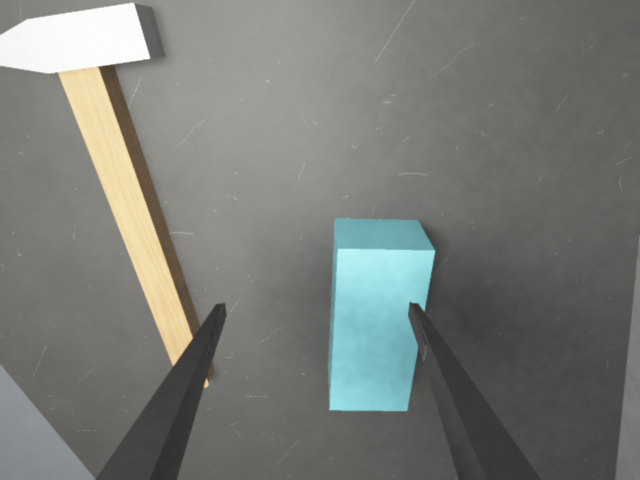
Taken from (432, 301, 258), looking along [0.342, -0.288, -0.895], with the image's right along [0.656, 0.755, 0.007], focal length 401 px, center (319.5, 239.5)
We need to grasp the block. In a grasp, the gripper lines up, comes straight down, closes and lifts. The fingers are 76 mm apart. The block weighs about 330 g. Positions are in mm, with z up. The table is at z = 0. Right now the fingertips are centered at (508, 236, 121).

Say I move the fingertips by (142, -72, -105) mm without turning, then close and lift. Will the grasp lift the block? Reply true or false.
false

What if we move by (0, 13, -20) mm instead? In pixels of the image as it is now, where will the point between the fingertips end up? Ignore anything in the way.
(338, 266)

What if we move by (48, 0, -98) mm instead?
(363, 265)

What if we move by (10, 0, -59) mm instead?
(329, 256)

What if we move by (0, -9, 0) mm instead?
(301, 320)

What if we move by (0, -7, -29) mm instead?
(306, 280)

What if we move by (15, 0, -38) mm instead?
(336, 282)

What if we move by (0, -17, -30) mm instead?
(291, 290)
